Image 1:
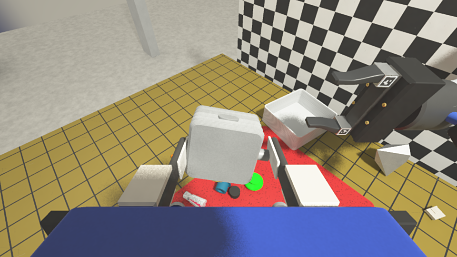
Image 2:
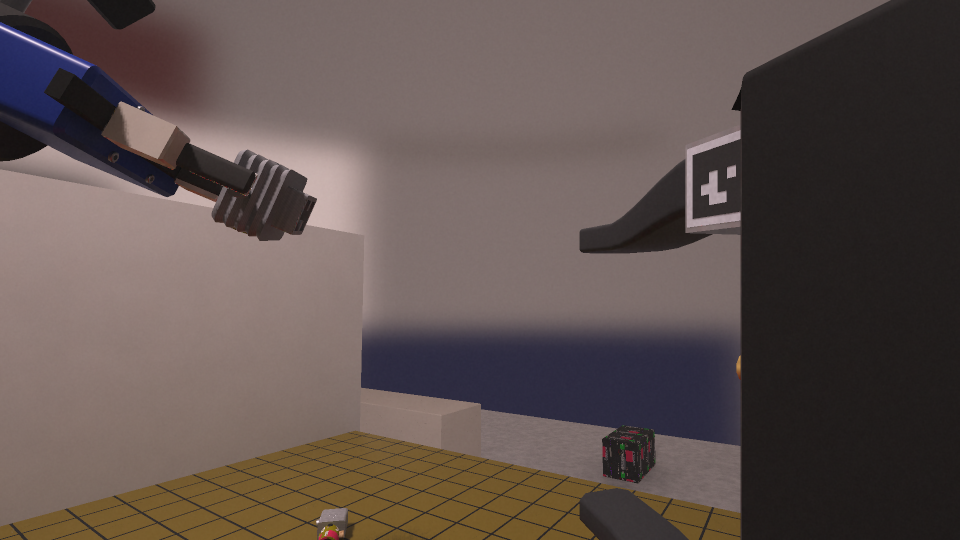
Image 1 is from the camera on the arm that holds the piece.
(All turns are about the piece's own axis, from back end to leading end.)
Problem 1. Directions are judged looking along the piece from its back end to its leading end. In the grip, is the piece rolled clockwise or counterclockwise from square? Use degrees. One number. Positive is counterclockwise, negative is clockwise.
-10
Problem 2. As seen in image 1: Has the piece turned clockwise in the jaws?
Yes
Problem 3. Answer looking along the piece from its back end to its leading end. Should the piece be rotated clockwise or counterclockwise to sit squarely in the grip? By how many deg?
Counterclockwise, 10 degrees
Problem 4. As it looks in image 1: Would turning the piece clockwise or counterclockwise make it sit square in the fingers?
Counterclockwise
